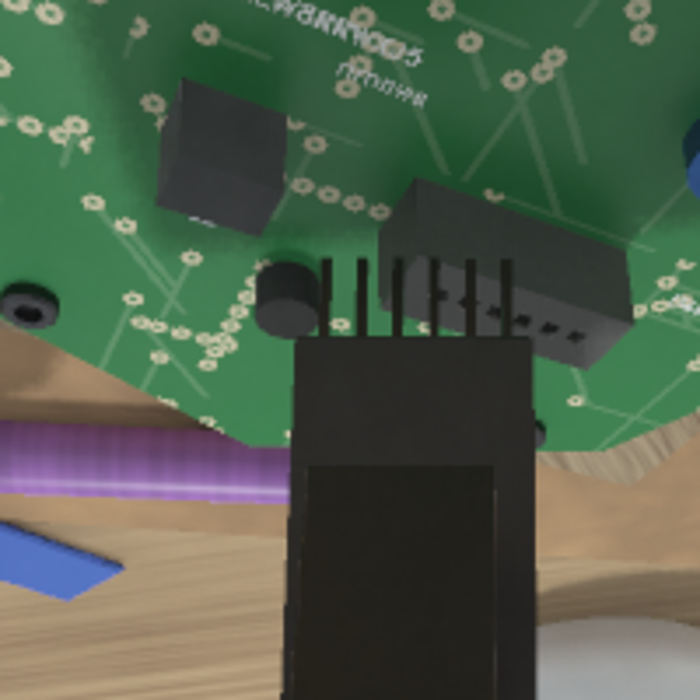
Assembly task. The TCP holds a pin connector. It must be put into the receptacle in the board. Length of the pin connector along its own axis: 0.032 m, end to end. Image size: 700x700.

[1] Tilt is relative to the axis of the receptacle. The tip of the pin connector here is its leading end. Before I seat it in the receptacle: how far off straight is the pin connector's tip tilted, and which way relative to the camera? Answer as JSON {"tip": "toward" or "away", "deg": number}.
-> {"tip": "toward", "deg": 9}

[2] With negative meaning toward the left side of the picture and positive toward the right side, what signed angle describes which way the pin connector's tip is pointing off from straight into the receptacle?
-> +3°

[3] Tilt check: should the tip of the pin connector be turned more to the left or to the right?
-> left

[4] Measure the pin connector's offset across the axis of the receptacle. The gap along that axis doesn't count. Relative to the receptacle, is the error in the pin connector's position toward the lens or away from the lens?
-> Toward the lens

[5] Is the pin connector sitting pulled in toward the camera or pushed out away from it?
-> Pulled in toward the camera, 11.3 mm.

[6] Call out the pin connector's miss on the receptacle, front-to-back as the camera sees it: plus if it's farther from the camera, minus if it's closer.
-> -11.3 mm

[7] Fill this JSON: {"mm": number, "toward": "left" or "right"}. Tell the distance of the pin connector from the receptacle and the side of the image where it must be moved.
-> {"mm": 6.7, "toward": "right"}

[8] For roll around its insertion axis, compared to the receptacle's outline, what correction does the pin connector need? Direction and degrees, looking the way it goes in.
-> Clockwise 29°

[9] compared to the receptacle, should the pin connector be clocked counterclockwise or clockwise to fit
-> clockwise

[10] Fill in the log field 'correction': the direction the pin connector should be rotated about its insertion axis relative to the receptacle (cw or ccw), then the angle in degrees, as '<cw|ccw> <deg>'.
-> cw 29
